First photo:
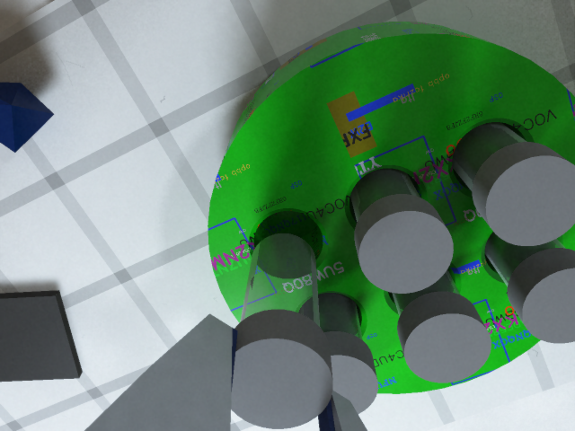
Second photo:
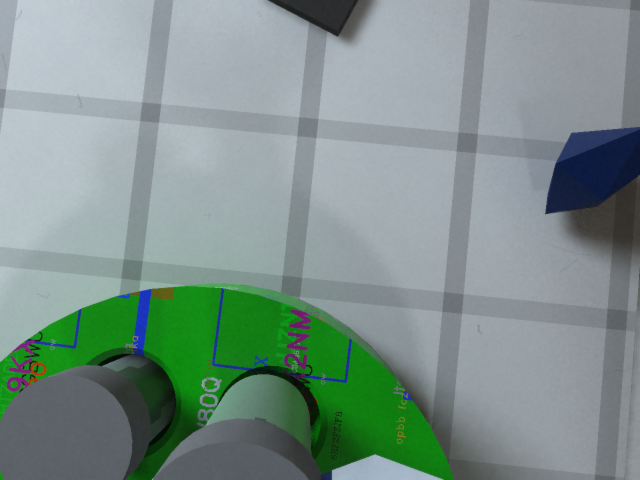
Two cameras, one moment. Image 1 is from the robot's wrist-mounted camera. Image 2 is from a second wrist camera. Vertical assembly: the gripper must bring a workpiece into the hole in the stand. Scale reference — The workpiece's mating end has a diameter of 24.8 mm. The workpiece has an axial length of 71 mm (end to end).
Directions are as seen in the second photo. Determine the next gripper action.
Swing the workpiece's back end 2° to the left, pivoting on its tip. Move the workpiece 1 mm to the right and 3 mm toward the bottom of the picture. Then slide it straight in.
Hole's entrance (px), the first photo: x=288, y=244
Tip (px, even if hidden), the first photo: x=283, y=261
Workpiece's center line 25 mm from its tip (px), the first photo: x=281, y=295
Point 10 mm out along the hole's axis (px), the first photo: x=288, y=256
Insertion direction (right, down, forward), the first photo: [0.02, -0.42, 0.91]
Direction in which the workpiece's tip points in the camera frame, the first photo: [0.03, -0.38, 0.92]
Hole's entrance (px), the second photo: x=270, y=423
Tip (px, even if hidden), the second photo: x=263, y=420
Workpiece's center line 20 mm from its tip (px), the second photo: x=257, y=442
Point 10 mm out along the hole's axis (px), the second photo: x=267, y=432
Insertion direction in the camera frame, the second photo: [0.02, 0.06, 1.00]
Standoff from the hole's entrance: 9 mm
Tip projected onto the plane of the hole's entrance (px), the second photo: x=266, y=412
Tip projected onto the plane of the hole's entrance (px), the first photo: x=283, y=250
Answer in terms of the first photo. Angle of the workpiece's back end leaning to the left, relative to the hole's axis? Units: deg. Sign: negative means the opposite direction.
+1
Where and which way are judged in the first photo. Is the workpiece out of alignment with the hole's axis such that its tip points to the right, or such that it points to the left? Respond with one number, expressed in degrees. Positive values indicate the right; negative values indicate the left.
+1
